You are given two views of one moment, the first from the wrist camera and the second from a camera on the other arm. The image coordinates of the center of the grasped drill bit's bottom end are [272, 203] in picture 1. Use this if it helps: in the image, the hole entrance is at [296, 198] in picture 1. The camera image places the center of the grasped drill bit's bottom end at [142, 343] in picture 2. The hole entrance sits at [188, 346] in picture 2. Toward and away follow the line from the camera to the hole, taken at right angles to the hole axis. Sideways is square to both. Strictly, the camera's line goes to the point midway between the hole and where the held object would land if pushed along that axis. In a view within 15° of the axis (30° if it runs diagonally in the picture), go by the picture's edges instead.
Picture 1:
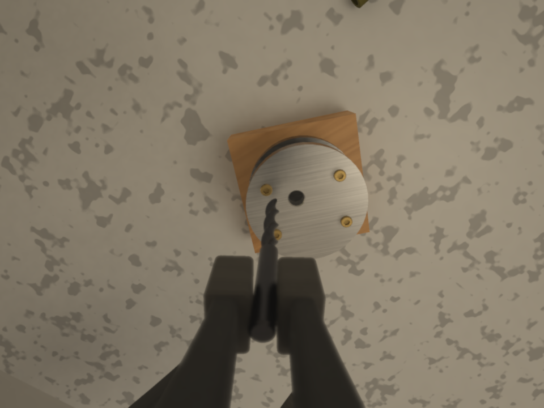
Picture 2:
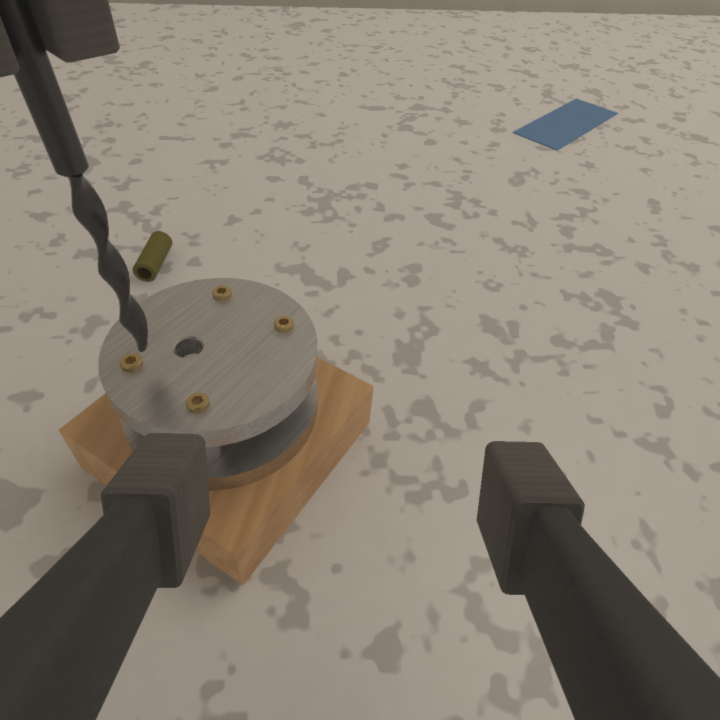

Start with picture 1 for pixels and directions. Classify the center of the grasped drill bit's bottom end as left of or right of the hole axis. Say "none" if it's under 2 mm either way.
Left
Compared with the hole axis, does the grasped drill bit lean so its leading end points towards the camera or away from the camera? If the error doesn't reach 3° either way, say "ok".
ok
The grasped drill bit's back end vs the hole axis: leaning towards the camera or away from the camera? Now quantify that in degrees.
1° towards
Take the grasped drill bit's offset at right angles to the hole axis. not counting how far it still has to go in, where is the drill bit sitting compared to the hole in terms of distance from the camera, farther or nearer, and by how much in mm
nearer, 2 mm
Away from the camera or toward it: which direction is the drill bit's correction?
Away from the camera.
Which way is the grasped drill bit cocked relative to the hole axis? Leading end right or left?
Right
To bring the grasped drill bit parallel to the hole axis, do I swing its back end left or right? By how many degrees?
2° right
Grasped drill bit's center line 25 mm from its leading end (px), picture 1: [270, 227]
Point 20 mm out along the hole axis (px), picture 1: [300, 215]
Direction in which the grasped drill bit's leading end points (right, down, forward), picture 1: [0.03, -0.32, 0.95]
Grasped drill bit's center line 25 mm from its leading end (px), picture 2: [107, 256]
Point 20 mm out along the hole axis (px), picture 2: [172, 285]
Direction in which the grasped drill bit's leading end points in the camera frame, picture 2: [-0.02, 0.68, 0.74]
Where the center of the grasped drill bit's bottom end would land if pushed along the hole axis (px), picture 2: [150, 366]
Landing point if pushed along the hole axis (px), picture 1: [272, 197]
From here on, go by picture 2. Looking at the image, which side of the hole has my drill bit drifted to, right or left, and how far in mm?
Left, 10 mm
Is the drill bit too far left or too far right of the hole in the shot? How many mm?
Left, 10 mm
